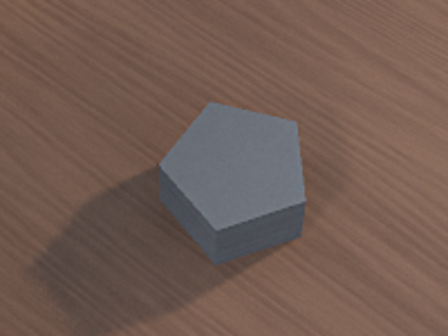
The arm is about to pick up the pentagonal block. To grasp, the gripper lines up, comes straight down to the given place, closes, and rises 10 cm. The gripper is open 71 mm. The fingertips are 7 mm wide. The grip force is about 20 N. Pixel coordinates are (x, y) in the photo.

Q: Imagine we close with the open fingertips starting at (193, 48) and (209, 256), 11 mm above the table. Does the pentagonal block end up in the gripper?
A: Yes
